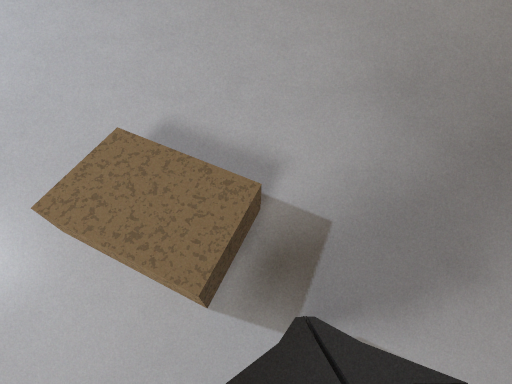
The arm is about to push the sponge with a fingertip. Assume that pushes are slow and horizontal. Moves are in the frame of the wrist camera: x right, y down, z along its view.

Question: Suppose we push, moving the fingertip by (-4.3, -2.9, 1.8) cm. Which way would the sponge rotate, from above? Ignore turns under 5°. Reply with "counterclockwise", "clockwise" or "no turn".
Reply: no turn

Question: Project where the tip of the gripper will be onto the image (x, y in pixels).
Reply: (209, 252)
